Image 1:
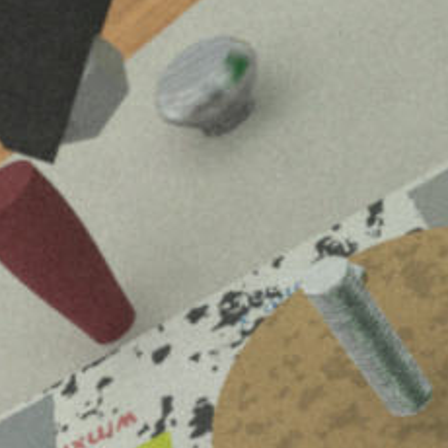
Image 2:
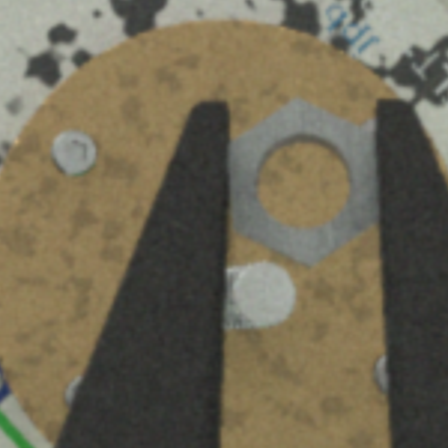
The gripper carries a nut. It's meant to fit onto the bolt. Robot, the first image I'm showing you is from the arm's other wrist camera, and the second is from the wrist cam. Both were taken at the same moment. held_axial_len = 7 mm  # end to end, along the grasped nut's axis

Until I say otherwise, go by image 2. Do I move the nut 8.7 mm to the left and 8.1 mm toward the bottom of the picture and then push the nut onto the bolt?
Not yet. That move goes the wrong way. Tilt the nut's back end 16.7° to the right, pivoting on its leading end. Move the nut 8.7 mm to the right and 8.1 mm toward the bottom of the picture. Then push it straight on.
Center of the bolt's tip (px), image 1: (323, 273)
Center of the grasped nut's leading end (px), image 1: (91, 101)
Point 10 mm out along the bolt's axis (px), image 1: (292, 229)
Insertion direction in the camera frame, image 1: [0.61, 0.63, 0.48]
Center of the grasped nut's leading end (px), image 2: (303, 187)
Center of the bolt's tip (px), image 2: (265, 294)
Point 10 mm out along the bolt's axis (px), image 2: (288, 291)
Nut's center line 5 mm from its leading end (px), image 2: (303, 182)
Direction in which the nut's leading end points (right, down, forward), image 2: [0.07, 0.12, 0.99]
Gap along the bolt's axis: 45.3 mm
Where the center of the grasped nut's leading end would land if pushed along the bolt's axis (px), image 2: (193, 225)
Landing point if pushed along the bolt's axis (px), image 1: (255, 315)
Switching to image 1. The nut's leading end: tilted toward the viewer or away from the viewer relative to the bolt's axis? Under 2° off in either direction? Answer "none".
Away
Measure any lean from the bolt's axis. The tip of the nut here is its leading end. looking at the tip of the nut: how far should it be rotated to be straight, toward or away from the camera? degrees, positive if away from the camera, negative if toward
-11.1°
